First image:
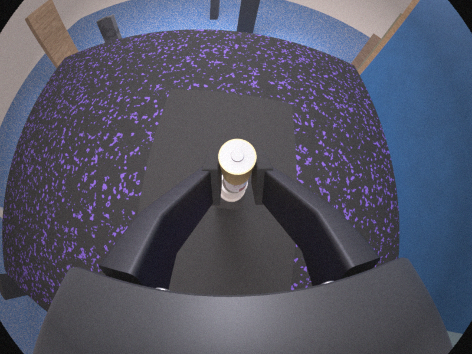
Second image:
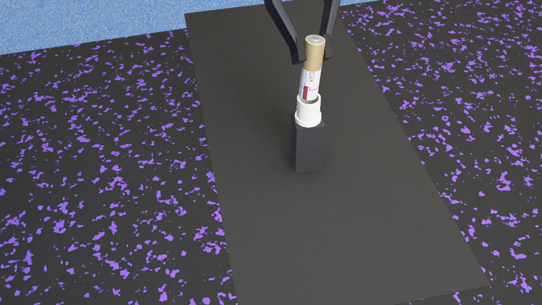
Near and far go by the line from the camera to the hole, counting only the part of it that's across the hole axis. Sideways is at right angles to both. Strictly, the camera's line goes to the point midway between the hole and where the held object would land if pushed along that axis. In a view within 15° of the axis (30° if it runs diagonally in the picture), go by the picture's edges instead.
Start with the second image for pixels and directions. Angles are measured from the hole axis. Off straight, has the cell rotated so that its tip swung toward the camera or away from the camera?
Toward the camera

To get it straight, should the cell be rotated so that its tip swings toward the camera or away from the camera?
Away from the camera

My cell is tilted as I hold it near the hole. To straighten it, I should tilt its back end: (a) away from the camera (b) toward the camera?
b

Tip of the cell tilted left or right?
Left
